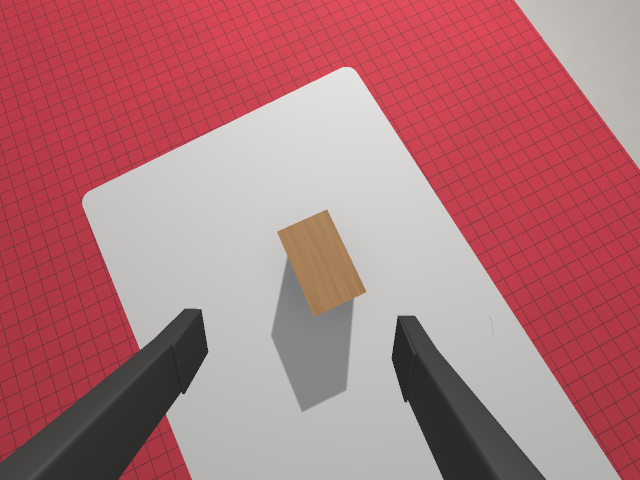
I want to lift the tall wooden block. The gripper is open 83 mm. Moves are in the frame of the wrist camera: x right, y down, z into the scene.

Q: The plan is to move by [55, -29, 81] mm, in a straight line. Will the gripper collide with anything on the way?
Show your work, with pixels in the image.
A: Path of the gripper's tip: [299, 334] to [381, 256]
Height above the table: 104 mm to 28 mm
After 62 mm, a finger hits the tall wooden block at [291, 263].
Answer: Yes

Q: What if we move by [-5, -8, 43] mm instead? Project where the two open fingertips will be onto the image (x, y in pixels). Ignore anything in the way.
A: [228, 292] and [366, 297]

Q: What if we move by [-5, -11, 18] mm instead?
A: [211, 298] and [375, 303]

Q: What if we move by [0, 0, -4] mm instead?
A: [201, 334] and [396, 340]

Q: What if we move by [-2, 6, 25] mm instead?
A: [221, 325] and [377, 330]
